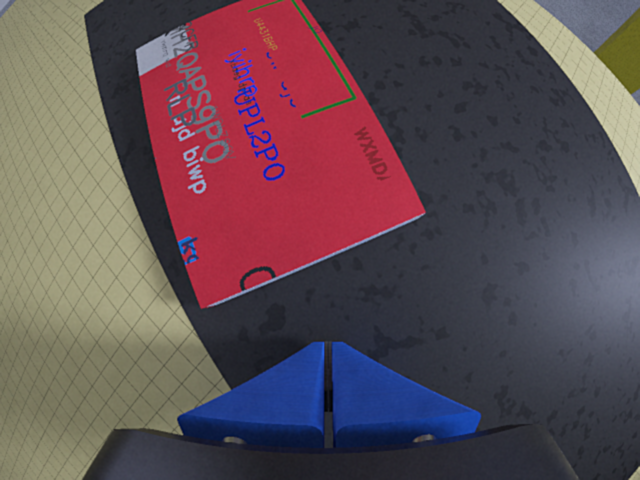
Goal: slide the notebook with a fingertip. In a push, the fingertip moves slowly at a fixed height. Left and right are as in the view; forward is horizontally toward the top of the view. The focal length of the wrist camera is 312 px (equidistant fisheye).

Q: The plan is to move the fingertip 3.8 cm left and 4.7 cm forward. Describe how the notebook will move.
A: It slides, and turns clockwise by about 15° (seen from above).

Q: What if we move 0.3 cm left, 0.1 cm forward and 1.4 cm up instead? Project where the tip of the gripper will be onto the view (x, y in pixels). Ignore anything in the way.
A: (317, 359)

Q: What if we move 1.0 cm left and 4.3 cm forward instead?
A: (300, 230)

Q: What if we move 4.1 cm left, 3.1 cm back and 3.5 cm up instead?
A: (185, 468)
